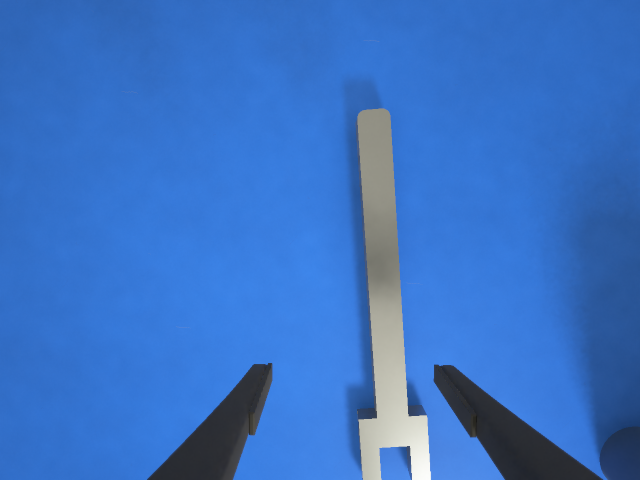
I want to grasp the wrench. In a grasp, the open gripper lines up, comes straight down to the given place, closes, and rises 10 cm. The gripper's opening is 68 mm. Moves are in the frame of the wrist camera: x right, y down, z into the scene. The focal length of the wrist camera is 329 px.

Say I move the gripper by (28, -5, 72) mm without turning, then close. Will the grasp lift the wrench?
Yes.
